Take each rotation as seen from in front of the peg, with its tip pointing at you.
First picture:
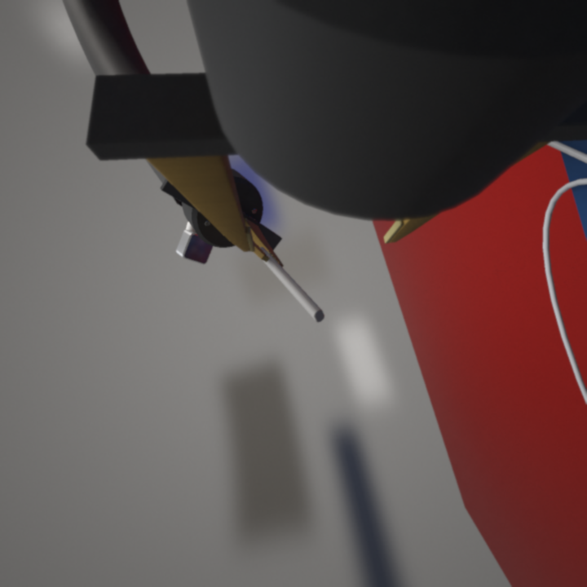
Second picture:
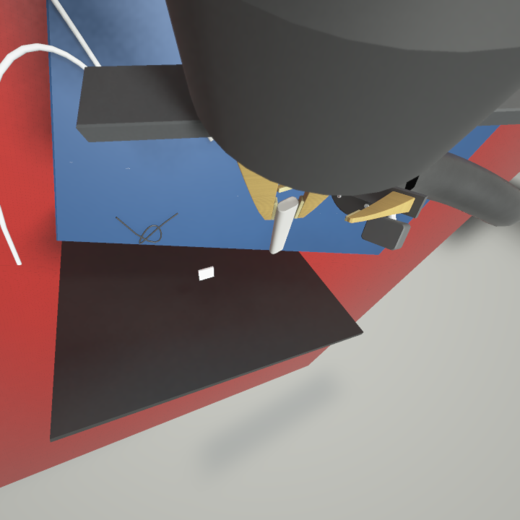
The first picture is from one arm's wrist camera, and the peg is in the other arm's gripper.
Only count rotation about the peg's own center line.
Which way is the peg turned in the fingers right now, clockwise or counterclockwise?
clockwise
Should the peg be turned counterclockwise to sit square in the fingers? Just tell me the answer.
yes
